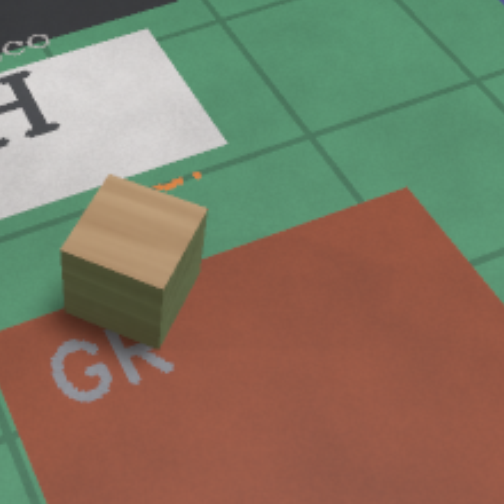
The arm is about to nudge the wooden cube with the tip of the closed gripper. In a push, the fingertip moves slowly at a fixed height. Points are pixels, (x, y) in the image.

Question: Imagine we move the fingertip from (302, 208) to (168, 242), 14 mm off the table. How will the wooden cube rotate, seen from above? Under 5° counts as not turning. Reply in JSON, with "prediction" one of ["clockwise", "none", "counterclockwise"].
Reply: {"prediction": "none"}
